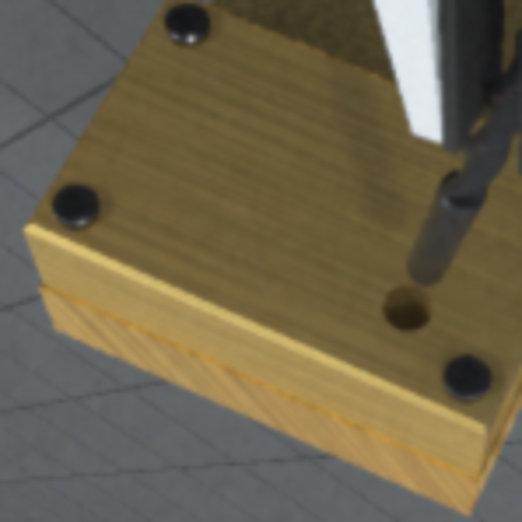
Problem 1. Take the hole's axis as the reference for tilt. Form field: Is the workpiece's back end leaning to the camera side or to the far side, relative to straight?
The back end leans 8° to the camera side.

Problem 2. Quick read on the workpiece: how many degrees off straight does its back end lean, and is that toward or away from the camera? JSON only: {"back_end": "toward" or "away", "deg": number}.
{"back_end": "toward", "deg": 8}

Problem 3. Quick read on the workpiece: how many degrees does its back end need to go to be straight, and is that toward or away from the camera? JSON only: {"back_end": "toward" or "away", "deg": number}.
{"back_end": "away", "deg": 8}

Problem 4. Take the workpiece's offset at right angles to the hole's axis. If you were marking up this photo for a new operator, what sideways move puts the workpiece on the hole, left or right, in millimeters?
Left, 1.7 mm

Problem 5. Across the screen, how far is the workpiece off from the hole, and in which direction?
1.7 mm to the right

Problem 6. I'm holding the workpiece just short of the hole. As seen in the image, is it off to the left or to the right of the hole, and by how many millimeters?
To the right, 1.7 mm

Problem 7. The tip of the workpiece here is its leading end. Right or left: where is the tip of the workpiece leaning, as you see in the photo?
left

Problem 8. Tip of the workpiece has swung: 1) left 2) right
1
